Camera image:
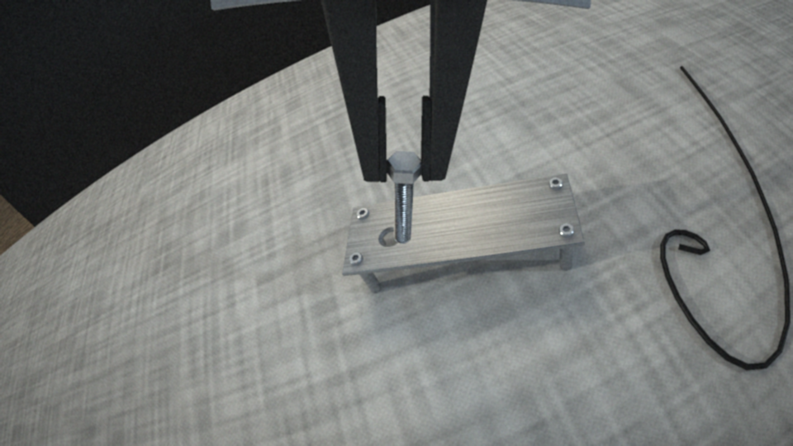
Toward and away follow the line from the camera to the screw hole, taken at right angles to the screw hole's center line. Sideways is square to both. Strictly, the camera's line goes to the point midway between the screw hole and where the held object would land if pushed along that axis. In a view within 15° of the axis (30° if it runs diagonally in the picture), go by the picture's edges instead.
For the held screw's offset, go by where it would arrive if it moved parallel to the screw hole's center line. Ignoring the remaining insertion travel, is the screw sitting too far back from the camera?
No.
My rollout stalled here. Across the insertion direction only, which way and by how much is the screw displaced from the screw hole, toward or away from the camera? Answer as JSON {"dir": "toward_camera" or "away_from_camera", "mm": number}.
{"dir": "toward_camera", "mm": 12}
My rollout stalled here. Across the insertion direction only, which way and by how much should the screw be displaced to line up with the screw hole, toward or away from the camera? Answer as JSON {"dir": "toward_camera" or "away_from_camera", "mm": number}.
{"dir": "away_from_camera", "mm": 12}
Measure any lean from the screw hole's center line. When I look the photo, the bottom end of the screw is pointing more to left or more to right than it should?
left
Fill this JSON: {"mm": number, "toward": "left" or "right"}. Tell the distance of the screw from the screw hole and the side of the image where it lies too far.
{"mm": 4, "toward": "right"}
